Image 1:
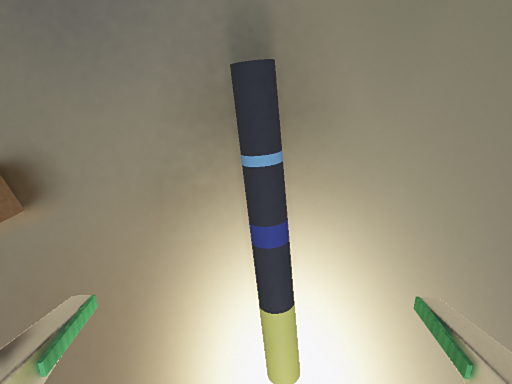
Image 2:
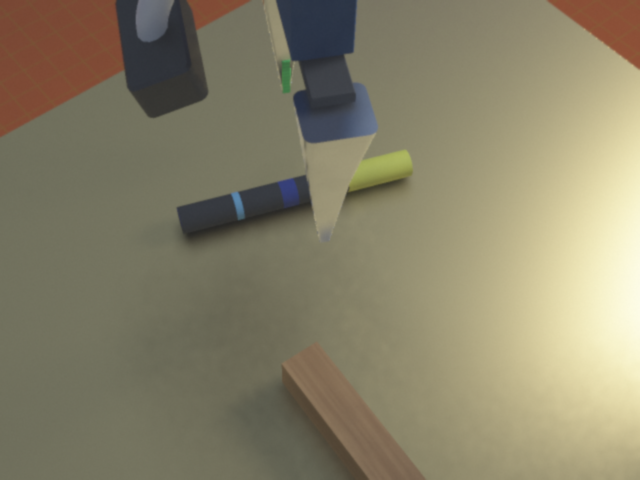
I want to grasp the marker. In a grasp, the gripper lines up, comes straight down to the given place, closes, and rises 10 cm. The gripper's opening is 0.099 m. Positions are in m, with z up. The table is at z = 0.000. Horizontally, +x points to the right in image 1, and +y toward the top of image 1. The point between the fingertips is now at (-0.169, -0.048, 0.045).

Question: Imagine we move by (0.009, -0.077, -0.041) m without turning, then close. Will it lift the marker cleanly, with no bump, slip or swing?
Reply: No

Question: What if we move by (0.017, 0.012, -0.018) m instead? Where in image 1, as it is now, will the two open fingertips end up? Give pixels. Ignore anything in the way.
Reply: (163, 239) and (443, 240)

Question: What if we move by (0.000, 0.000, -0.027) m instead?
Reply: (130, 257) and (381, 258)
